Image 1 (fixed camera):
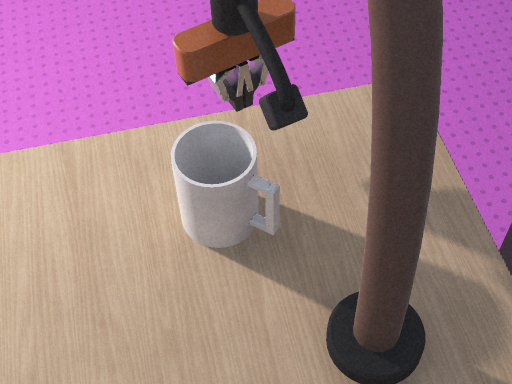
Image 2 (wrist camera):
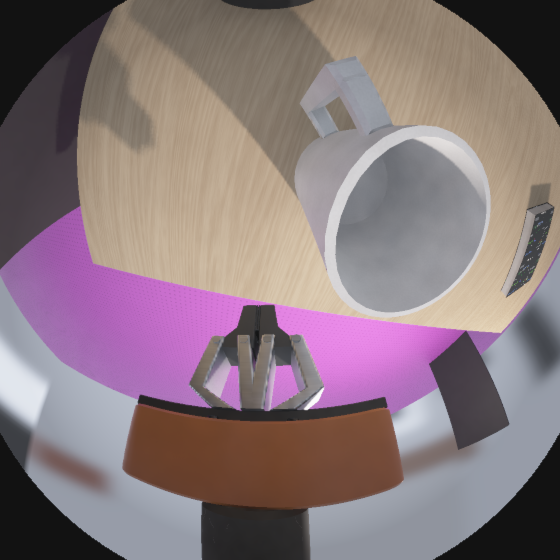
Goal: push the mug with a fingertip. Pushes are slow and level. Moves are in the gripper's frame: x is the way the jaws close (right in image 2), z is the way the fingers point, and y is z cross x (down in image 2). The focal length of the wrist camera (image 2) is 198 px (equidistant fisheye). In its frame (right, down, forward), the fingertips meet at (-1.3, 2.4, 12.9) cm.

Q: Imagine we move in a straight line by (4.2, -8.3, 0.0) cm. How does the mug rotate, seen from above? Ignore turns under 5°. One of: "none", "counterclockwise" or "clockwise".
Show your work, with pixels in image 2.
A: The push goes from (260, 316) to (339, 184).
In image 2, it goes mostly up.
The center of mass is at (364, 186). Projected to the push's height, it's at (384, 198).
The push's line passes left of the center of mass.
Pushing up, left of the center of mass, turns it clockwise.
Answer: clockwise

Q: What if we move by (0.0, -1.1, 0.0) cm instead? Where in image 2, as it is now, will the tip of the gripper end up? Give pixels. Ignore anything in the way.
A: (258, 304)

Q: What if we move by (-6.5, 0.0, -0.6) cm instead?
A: (170, 322)

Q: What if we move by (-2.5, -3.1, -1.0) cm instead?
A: (209, 293)

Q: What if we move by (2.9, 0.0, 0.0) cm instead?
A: (304, 314)

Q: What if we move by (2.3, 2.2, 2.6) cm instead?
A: (291, 308)

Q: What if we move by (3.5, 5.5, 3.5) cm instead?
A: (303, 324)

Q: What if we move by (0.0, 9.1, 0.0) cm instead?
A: (270, 373)

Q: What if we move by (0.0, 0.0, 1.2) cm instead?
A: (261, 303)
